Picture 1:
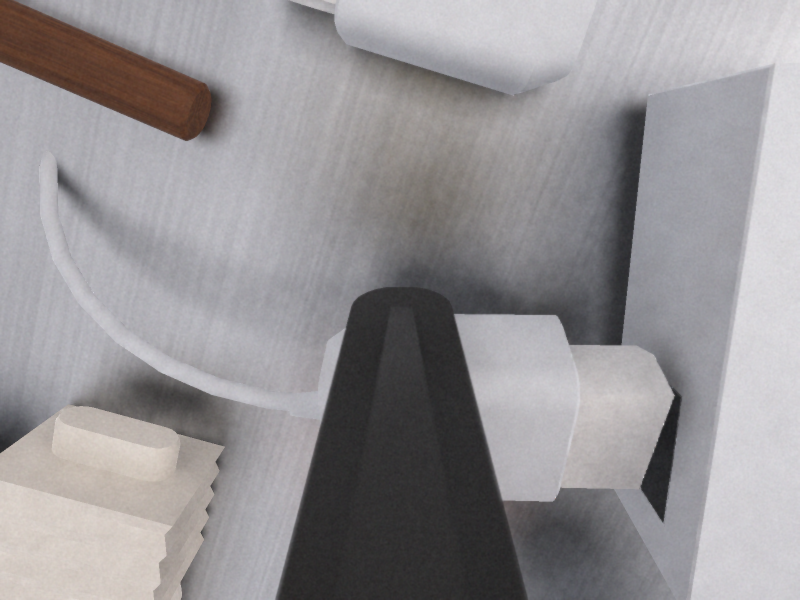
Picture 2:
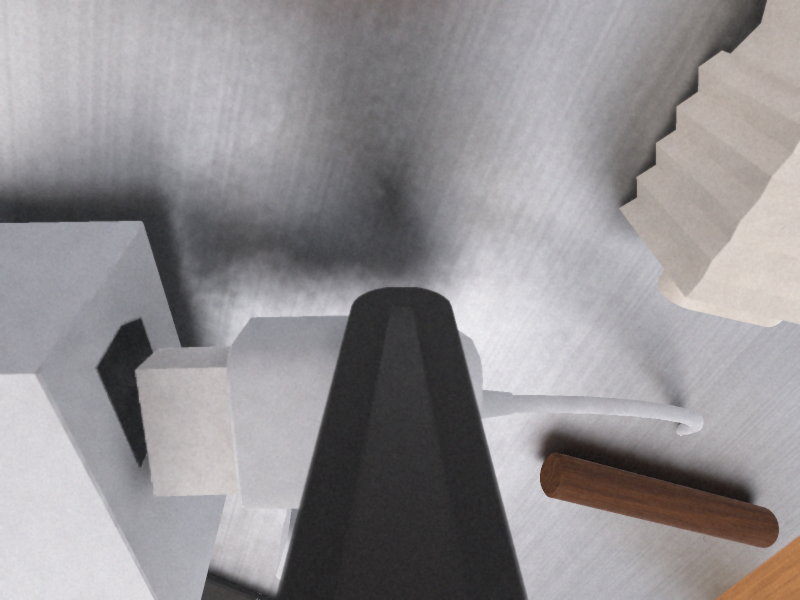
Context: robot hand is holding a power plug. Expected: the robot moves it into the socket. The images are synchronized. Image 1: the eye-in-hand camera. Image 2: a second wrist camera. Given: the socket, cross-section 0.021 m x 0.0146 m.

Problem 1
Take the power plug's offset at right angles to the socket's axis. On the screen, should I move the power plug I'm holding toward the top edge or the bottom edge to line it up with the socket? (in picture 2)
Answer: top

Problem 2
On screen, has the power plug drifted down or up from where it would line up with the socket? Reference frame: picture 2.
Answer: Down

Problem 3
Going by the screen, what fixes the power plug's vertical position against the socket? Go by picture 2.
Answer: Bring it higher

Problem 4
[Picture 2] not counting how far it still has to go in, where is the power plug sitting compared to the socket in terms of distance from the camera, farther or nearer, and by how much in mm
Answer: farther, 3.2 mm

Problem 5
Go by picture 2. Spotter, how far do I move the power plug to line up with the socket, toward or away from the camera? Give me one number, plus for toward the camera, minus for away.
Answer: +3.2 mm

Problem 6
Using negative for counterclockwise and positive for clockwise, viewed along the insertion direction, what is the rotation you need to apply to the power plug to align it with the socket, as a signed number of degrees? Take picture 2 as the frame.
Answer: -21°

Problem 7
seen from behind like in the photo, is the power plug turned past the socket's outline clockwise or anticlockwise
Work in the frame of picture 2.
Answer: clockwise
